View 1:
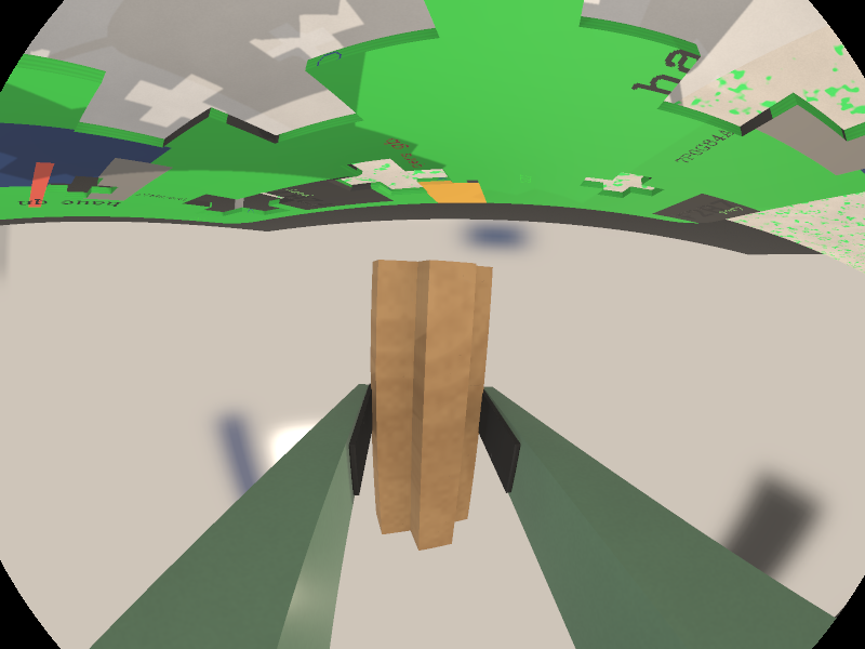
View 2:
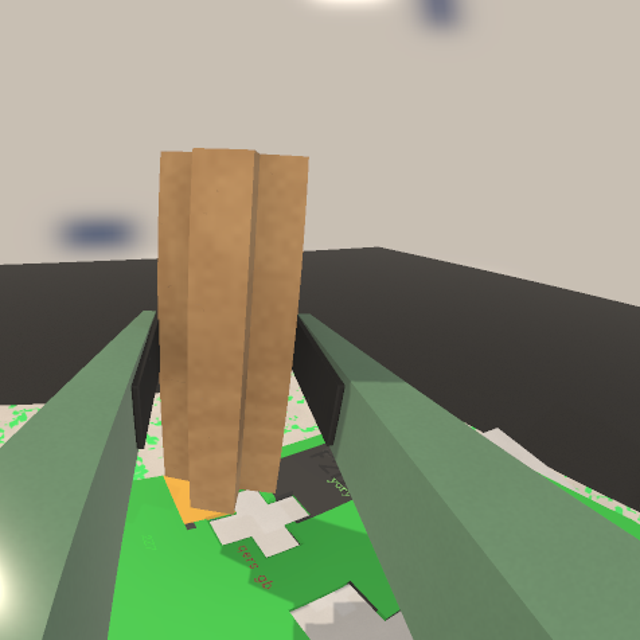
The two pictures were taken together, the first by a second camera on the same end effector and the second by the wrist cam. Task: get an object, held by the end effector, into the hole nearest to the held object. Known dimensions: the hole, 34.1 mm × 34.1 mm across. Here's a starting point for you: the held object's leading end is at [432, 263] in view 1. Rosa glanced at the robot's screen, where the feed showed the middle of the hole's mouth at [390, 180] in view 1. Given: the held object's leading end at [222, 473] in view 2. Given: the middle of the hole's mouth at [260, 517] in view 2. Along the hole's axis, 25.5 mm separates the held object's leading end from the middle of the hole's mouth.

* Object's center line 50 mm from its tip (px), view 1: [425, 421]
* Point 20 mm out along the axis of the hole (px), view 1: [387, 244]
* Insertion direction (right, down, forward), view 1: [0.03, -0.98, -0.18]
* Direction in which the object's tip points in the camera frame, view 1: [0.05, -0.99, -0.15]
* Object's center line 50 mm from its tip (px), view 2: [228, 330]
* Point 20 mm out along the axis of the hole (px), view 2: [263, 479]
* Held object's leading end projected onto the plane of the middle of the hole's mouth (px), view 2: [222, 523]
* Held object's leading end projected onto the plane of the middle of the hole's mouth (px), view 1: [434, 179]
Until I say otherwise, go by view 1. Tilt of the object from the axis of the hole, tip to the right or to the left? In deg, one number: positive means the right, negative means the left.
+1
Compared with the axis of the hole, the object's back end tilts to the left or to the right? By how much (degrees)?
Left, 1°
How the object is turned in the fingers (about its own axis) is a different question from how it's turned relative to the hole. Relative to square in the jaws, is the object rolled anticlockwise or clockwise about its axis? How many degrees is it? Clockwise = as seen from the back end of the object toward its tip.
Clockwise, 14°
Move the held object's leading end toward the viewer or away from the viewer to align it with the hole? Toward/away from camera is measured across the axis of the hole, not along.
Away
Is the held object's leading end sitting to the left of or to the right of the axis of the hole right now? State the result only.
Right
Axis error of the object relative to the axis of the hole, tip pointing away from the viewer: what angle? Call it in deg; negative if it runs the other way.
+1
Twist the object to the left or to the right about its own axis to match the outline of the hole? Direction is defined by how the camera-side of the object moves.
Left
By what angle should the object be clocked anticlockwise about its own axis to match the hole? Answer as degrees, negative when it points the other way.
+33
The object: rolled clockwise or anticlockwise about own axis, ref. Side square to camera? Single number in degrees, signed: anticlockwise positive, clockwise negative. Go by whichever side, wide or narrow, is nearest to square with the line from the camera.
-18
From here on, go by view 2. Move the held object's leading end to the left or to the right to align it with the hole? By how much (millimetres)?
Right, 13.0 mm
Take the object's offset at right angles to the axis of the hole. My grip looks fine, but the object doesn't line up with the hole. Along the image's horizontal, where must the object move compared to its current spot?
To the right of it.
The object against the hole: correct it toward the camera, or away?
away
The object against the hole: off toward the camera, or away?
toward the camera
